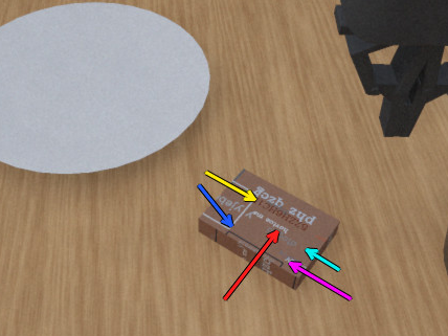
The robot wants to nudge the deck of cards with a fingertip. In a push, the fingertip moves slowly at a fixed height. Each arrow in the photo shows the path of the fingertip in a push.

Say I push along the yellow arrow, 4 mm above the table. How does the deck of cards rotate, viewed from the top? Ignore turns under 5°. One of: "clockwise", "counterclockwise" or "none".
clockwise
